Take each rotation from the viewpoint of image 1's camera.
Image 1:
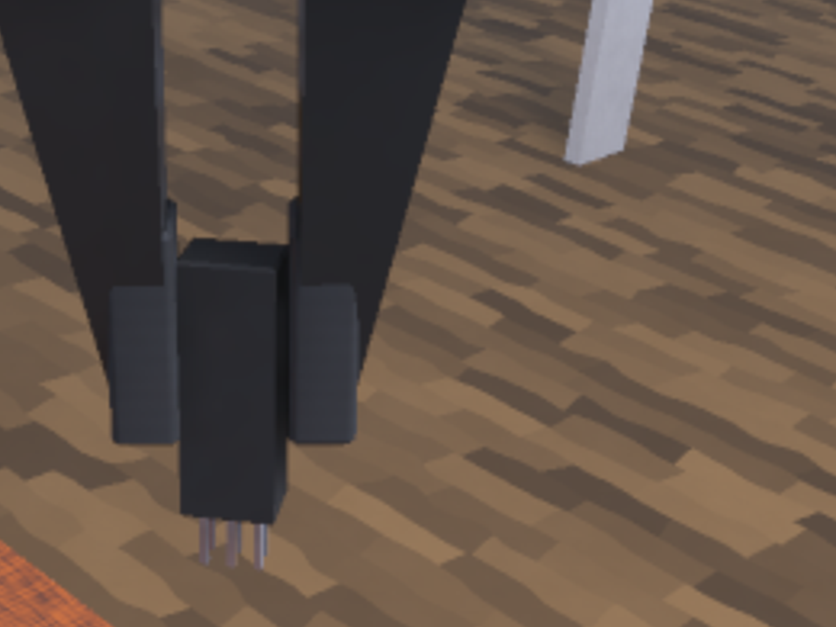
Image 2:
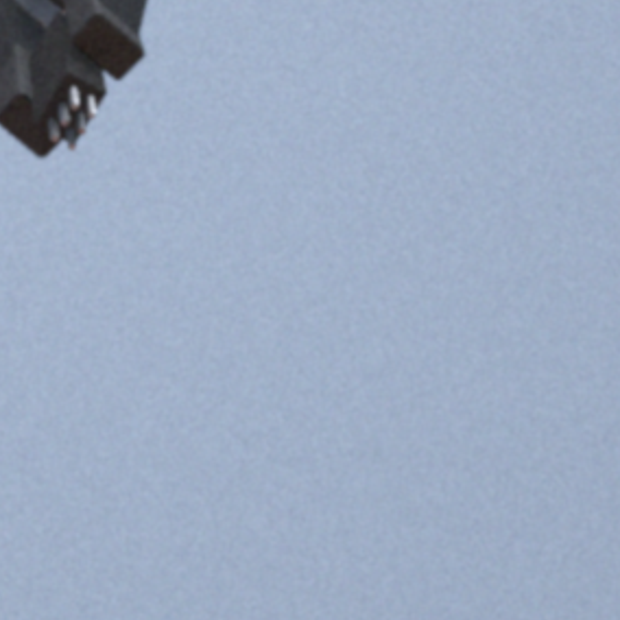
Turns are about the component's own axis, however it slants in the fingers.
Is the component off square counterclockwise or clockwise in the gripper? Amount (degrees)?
12.6° clockwise
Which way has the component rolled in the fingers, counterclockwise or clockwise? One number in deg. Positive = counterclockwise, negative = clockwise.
-12.6
